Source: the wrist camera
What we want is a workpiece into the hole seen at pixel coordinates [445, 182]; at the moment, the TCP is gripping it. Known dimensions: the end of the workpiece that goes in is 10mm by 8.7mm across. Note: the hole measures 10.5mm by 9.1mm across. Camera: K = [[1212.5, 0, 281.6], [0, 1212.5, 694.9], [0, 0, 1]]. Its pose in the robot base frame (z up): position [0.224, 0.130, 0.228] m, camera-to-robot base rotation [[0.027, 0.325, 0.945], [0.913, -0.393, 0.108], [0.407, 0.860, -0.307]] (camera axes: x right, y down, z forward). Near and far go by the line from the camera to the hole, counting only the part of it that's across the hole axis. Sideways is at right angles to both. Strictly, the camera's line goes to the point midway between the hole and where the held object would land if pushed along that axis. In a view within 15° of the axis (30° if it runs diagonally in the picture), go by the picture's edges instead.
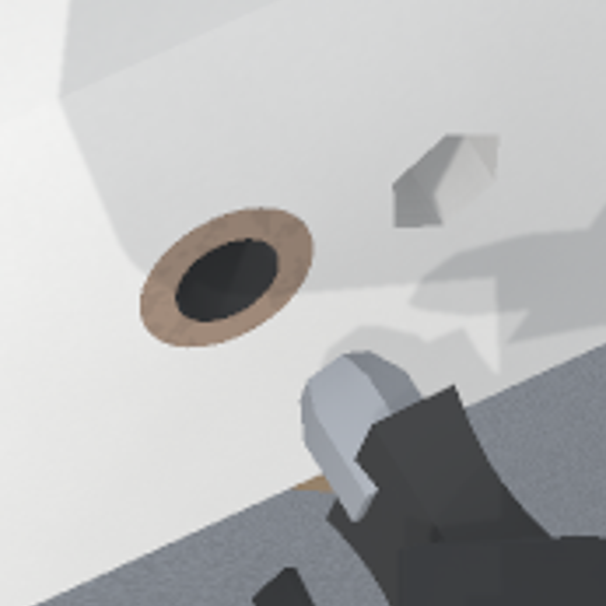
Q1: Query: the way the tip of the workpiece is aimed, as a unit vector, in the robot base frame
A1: [-0.16, -0.12, -0.98]
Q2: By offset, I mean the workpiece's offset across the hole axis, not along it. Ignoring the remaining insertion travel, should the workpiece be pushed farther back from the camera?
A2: No.
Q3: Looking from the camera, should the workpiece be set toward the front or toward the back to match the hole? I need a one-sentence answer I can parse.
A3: It should be set toward the front.
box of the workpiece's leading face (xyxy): [300, 351, 367, 399]
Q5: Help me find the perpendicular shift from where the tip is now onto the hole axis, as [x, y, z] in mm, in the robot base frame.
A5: [-7.6, 13.2, 0.0]
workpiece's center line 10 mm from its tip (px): (398, 476)
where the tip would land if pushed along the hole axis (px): (294, 302)
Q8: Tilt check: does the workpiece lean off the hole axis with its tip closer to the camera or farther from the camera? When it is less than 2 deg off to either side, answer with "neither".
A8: closer
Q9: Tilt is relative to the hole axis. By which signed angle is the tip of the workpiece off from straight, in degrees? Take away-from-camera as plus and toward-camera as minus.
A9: -11°
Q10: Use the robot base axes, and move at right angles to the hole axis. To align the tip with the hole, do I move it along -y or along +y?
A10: +y
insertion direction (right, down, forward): [-0.41, -0.86, 0.31]
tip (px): (334, 375)
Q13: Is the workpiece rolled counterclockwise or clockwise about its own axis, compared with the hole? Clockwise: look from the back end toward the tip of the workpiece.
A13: clockwise
